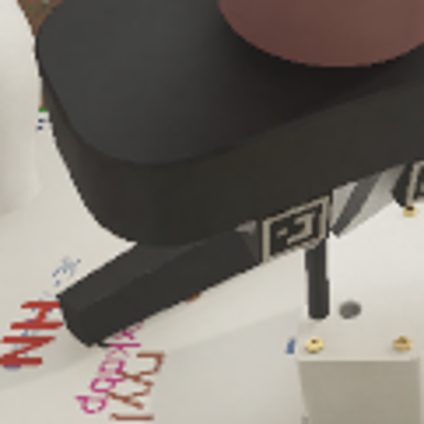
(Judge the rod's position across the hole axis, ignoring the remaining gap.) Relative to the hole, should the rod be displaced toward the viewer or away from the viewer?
Away from the viewer

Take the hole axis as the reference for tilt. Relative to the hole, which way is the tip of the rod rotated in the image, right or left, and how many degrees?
Left, 5 degrees

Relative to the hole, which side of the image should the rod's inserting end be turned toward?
Right

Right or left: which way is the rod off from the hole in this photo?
It's off to the left.

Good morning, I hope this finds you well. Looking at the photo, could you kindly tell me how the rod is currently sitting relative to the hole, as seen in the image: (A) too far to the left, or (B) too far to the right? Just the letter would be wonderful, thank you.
A

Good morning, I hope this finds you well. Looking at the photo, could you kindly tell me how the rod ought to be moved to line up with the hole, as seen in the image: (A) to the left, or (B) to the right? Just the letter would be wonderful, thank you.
B
